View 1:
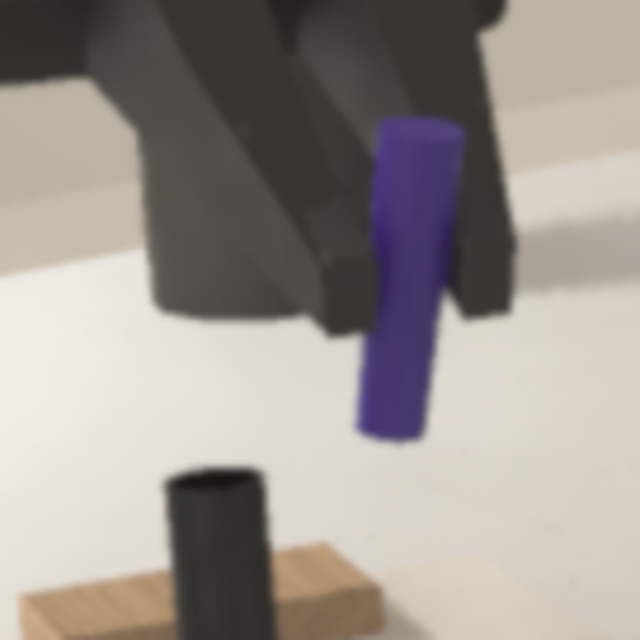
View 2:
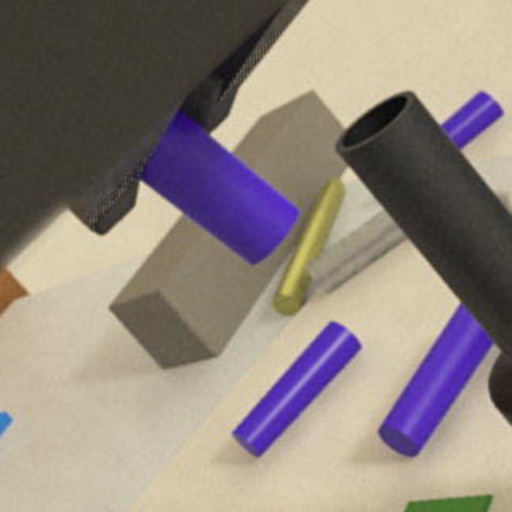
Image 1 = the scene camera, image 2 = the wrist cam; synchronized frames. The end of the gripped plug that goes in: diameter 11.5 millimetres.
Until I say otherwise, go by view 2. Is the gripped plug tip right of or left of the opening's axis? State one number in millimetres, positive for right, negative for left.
-22
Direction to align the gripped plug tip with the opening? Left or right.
Right
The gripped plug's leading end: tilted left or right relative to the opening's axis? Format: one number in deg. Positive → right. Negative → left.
+11
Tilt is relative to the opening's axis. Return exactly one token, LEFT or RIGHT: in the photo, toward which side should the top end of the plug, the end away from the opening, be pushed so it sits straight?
RIGHT
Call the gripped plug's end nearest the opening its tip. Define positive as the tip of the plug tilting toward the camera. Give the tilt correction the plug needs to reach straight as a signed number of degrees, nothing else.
-4
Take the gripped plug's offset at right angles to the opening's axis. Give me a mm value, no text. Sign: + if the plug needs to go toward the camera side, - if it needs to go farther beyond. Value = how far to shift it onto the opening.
-19
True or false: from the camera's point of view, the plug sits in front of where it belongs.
True
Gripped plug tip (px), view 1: [390, 430]
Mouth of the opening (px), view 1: [214, 478]
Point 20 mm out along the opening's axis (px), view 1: [202, 339]
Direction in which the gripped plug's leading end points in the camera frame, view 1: [-0.10, 0.98, 0.18]
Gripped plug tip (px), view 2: [273, 236]
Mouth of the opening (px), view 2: [374, 121]
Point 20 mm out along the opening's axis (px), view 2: [294, 24]
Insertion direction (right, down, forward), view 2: [0.66, 0.74, 0.14]
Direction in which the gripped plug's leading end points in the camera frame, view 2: [0.78, 0.62, 0.04]
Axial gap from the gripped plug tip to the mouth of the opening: 1 mm
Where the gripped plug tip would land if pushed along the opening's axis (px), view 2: [279, 242]
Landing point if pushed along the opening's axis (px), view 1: [390, 438]
